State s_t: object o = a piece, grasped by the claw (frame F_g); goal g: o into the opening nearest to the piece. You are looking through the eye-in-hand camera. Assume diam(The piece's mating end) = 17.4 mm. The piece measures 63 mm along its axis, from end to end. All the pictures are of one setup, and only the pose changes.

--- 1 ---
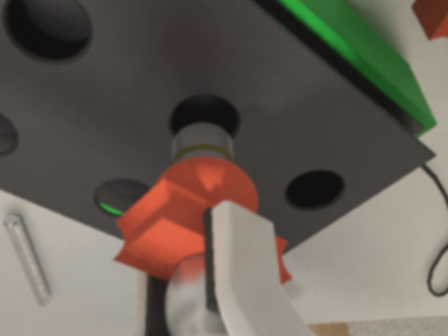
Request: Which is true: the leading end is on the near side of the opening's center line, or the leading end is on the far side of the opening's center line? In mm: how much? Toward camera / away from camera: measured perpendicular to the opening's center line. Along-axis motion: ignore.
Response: Far side, 2.1 mm
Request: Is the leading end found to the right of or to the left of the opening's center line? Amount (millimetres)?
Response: Left, 1.0 mm
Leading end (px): (202, 144)

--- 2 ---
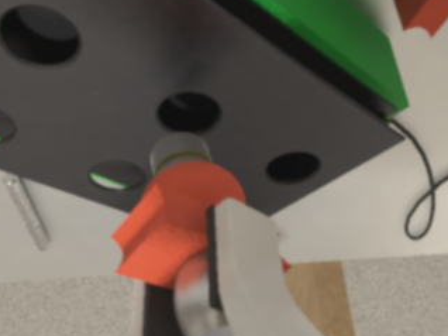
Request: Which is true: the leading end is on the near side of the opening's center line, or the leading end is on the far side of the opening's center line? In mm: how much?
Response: Near side, 3.6 mm
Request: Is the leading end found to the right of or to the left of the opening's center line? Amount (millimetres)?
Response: Left, 3.5 mm
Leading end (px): (179, 154)

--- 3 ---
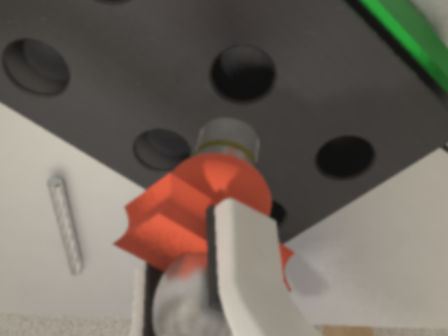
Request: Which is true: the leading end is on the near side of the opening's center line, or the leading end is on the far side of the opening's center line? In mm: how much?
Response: Far side, 4.0 mm
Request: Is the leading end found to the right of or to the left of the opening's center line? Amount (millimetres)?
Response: Left, 2.9 mm
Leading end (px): (229, 138)

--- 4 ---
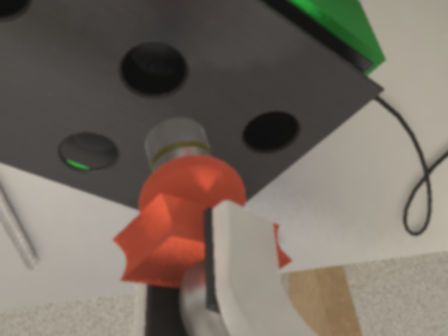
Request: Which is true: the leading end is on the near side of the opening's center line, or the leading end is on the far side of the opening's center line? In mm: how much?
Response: Far side, 2.8 mm
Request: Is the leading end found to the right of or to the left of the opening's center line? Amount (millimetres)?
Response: Right, 4.4 mm
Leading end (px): (174, 138)
